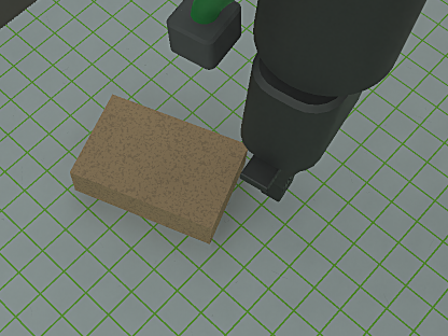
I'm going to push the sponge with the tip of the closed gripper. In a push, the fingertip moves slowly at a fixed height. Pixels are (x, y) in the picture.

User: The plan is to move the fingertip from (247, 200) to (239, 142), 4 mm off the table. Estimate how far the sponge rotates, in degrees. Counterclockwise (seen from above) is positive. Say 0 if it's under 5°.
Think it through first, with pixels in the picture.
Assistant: In the picture, it goes mostly up.
The center of mass is at (160, 167). Projected to the push's height, it's at (160, 174).
The push's line passes right of the center of mass.
Pushing up, right of the center of mass, turns it counterclockwise.
Answer: 19
